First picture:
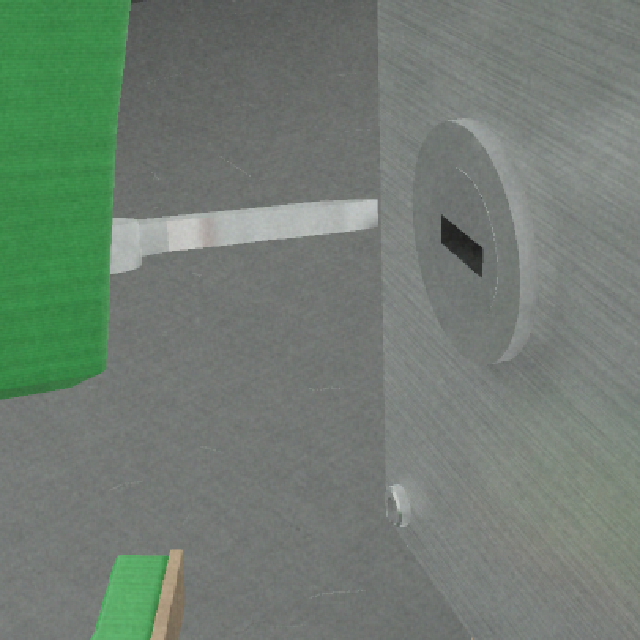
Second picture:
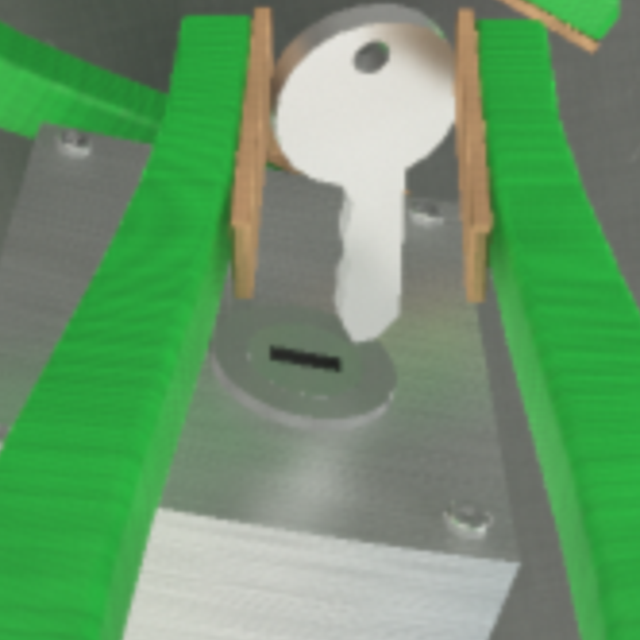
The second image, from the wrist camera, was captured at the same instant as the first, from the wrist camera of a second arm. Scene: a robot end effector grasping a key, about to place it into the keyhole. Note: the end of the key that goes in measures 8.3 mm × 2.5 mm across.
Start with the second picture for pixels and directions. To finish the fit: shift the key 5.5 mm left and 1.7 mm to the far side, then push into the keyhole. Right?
No. Tilt the key's rear end 11° right and 12° to the far side, pivoting on its tip. Turn it 17° clockwise, as seen from its rear end. Then make that move, and push it straight in.
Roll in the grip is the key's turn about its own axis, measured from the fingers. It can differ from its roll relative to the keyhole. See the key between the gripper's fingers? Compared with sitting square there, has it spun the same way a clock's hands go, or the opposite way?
It has spun the opposite way to a clock's hands, by 19°.
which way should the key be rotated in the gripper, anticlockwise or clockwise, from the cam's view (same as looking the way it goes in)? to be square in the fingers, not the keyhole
clockwise
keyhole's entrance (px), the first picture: x=461, y=245
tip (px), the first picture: x=369, y=212
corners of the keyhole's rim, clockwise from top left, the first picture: x=441, y=214, x=483, y=248, x=482, y=278, x=441, y=243
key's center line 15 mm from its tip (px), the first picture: x=229, y=228
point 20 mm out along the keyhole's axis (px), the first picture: x=254, y=285
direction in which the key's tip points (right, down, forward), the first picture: [0.84, -0.17, 0.51]
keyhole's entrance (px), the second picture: x=305, y=359
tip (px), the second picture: x=361, y=333
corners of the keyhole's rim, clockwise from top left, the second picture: x=270, y=345, x=341, y=358, x=341, y=372, x=269, y=360
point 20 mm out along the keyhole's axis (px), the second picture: x=344, y=222
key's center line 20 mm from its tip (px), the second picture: x=363, y=204
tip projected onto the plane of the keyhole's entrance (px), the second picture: x=347, y=379
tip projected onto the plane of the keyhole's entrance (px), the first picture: x=438, y=200
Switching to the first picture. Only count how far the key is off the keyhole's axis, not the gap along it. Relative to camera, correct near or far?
Near
